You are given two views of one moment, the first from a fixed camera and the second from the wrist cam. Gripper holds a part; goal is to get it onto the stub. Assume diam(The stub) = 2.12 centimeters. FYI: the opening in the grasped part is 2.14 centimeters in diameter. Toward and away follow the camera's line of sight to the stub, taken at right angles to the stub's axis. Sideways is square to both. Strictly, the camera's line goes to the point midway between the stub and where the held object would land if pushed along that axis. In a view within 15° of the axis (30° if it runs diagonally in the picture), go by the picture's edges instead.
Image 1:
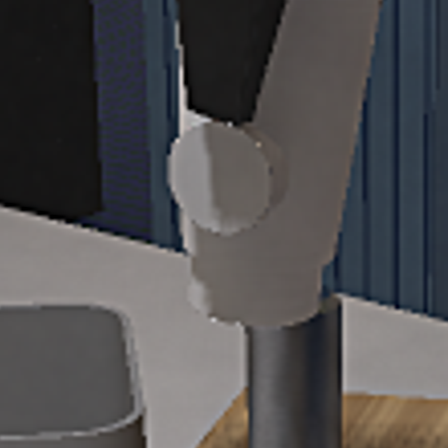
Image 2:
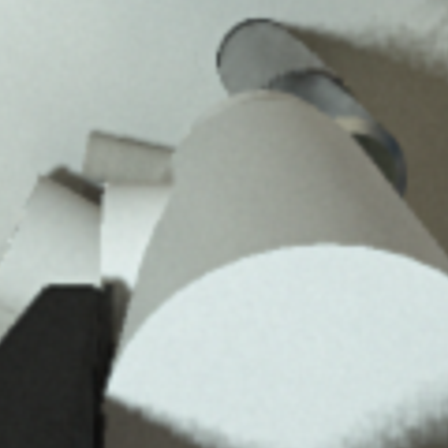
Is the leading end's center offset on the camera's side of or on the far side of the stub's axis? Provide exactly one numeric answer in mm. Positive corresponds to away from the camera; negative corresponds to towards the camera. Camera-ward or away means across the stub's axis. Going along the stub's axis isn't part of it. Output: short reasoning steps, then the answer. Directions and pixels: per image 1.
Image 1: leading end at (254, 302), stub at (292, 293)
Image 2: leading end at (259, 173), stub at (345, 183)
Let g be the gap along the axis, d the offset away from image 1's camera, and s the offset to the right in image 1
s ≈ -8.4 mm
In image 1 it looks -1.9 mm out along the axis: 0.95 g + 0.3 d = -1.9
In image 2 it looks -10.3 mm across the axis (right is positive): 0.98 d - 0.2 s = -10.3
Solving: g = 1.9 mm, d = -12.2 mm
Answer: -12.2
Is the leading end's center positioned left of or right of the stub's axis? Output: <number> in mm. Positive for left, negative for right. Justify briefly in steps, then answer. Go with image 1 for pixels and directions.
Leading end at (254, 302), stub at (292, 293)
Gap along the axis ≈ 1.8 mm
Pushed straight on, it lands at (254, 310)
Its miss has a component of 38.6 px left
Scale that way ≈ 4.62 px/mm
Offset = 38.6 / 4.62 = 8.4 mm
Answer: 8.4
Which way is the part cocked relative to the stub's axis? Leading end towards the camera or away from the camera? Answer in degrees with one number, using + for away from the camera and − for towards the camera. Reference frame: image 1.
4
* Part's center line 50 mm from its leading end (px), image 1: (272, 73)
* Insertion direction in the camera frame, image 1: [0.02, 0.90, 0.43]
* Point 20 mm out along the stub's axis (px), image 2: (370, 219)
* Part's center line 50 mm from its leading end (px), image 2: (290, 327)
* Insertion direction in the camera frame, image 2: [0.00, -0.36, 0.93]
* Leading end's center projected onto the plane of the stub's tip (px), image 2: (257, 170)
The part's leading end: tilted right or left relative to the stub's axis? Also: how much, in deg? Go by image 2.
Right, 5 deg
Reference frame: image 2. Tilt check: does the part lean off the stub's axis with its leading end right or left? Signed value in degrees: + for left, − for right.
-5
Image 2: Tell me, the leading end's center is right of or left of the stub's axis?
Left
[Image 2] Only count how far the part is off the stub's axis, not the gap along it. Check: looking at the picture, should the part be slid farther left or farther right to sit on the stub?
Farther right
